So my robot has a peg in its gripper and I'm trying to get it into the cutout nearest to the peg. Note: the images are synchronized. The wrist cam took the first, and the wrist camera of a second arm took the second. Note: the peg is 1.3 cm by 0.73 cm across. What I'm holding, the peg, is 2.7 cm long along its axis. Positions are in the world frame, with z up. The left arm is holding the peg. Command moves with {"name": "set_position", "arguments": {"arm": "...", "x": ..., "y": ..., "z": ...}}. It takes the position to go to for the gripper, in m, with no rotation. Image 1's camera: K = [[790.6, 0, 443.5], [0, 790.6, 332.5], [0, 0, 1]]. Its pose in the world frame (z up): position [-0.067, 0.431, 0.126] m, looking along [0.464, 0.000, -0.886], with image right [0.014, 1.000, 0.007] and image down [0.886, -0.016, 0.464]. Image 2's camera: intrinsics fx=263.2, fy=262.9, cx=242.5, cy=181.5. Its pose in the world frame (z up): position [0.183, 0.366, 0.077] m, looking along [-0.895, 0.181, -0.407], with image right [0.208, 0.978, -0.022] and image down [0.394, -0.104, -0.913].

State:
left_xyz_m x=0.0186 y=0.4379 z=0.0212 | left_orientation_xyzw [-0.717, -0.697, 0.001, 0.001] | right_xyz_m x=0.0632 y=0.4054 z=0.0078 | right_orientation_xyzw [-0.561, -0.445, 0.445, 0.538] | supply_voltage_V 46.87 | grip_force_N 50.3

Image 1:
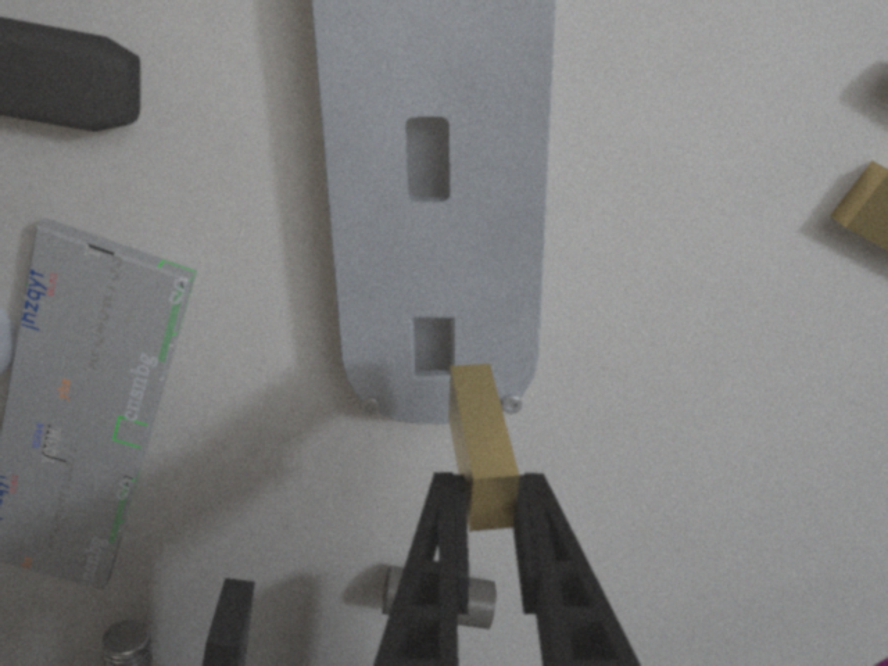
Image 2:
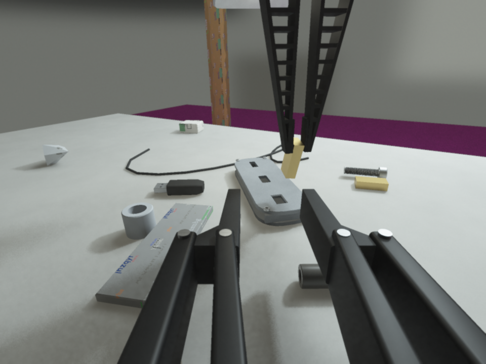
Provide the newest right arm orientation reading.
[-0.561, -0.445, 0.445, 0.538]

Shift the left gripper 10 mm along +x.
{"name": "set_position", "arguments": {"arm": "left", "x": 0.0286, "y": 0.4379, "z": 0.0212}}

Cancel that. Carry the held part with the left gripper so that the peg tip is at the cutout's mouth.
{"name": "set_position", "arguments": {"arm": "left", "x": 0.0204, "y": 0.4311, "z": 0.0017}}
